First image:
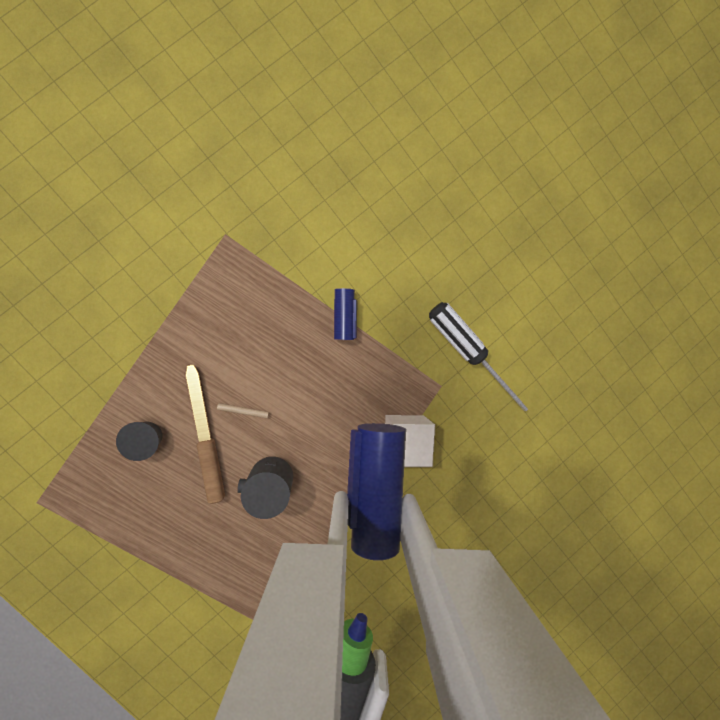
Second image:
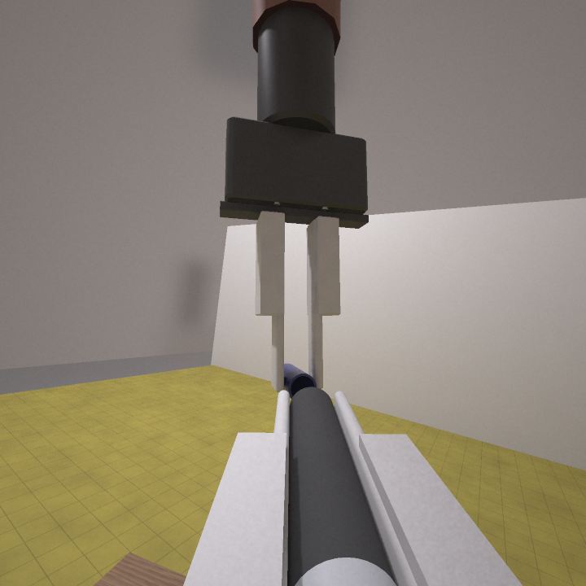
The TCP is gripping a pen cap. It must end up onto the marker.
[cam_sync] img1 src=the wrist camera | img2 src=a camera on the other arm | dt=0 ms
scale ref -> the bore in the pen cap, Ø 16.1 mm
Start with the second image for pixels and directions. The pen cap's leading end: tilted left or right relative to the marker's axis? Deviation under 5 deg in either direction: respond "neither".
right

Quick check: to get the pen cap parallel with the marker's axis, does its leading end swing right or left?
left

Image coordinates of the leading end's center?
(302, 388)

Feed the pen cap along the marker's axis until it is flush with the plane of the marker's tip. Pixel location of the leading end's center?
(304, 404)

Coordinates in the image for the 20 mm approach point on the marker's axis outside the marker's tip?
(307, 383)

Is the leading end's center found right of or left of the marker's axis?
left

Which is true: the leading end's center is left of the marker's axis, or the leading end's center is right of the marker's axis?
left

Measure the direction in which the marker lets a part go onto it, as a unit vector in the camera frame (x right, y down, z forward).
[0.03, 0.02, -1.00]

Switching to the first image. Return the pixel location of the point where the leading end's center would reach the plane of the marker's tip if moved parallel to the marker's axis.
(356, 605)

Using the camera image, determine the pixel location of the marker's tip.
(362, 617)

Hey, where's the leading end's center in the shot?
(375, 547)

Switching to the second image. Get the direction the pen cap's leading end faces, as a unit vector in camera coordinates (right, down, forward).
[0.26, -0.10, -0.96]

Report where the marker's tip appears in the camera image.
(309, 395)

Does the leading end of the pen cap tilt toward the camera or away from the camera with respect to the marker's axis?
toward

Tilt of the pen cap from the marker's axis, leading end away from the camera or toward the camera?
toward

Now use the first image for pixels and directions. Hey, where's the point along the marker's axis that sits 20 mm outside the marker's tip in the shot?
(377, 571)

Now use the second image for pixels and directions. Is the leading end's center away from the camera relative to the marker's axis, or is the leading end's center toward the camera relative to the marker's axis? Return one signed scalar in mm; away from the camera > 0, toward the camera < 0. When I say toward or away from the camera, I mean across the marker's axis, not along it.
4.7

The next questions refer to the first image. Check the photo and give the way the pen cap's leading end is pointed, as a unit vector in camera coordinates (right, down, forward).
[-0.06, 1.00, -0.01]

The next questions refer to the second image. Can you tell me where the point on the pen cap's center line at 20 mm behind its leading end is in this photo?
(295, 382)

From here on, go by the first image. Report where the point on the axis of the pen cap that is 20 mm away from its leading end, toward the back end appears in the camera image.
(378, 496)

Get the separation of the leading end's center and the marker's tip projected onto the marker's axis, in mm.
25.7
